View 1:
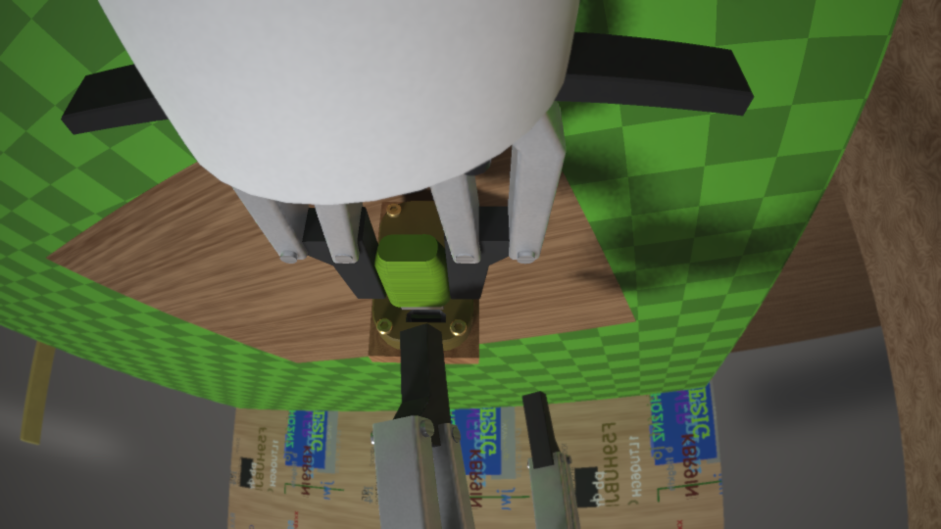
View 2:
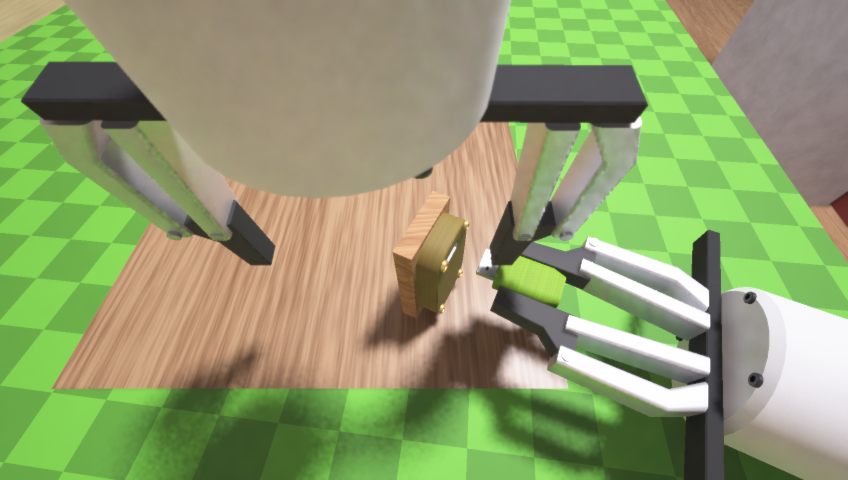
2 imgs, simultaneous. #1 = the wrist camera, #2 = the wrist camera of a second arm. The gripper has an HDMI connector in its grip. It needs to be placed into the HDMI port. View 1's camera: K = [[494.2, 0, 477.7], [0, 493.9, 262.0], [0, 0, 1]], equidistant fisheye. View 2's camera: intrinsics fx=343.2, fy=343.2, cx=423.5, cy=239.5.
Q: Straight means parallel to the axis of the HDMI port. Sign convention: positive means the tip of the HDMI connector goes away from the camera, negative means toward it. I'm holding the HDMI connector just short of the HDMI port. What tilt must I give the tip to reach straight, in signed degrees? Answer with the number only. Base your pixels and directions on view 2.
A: 2.5

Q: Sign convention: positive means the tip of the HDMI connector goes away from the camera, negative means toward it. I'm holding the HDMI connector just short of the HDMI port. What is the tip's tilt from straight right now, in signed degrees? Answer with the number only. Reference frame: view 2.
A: -2.5
